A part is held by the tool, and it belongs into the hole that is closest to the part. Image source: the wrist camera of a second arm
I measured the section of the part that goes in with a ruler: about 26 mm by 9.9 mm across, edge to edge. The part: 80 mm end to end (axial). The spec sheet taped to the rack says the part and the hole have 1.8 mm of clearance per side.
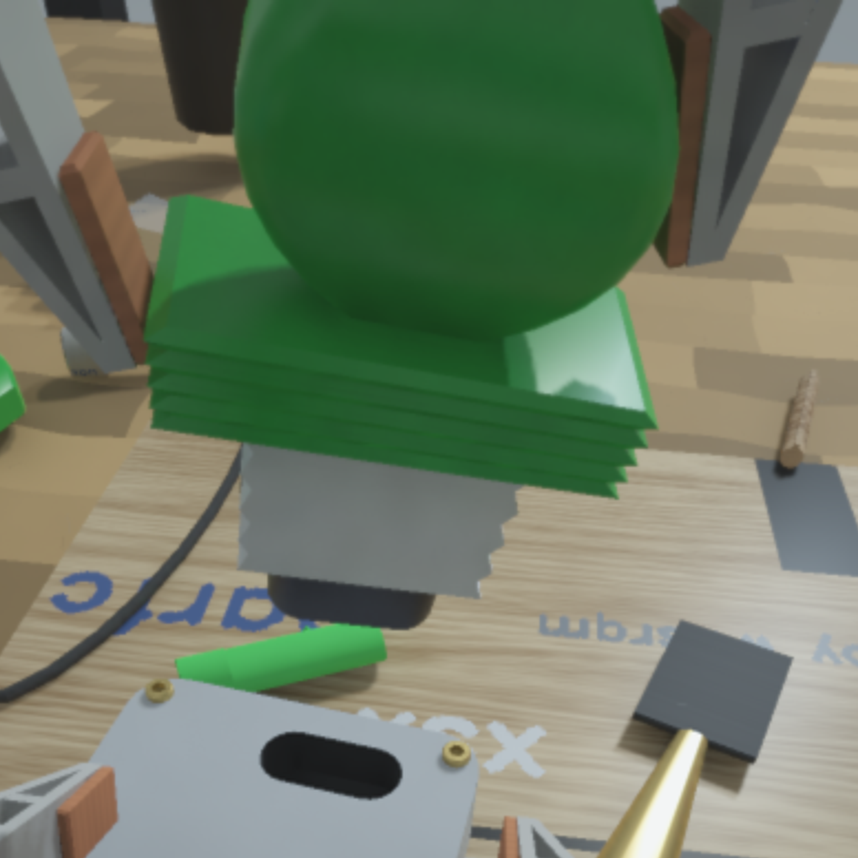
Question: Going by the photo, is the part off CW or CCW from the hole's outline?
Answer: It's off 17.9° CCW.
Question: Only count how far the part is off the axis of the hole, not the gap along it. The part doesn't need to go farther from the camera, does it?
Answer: Yes, it does.
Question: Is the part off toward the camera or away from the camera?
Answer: toward the camera
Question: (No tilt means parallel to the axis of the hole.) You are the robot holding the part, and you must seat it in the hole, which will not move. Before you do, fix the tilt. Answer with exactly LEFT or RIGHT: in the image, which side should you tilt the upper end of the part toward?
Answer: LEFT
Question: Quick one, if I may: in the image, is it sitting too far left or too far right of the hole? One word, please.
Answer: right
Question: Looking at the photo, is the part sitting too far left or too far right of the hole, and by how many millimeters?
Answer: Too far right, 5 mm
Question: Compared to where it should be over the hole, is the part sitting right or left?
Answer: right
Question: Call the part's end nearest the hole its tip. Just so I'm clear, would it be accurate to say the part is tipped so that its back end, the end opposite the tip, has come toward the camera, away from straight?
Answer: Yes
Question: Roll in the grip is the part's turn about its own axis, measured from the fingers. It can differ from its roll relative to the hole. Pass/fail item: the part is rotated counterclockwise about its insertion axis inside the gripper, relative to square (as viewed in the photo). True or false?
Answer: False
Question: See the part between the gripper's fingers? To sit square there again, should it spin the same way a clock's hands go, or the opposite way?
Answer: It should spin the opposite way to a clock's hands, by 1.9°.
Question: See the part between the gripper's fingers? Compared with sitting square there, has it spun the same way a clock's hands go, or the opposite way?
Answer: It has spun the same way as a clock's hands, by 1.9°.
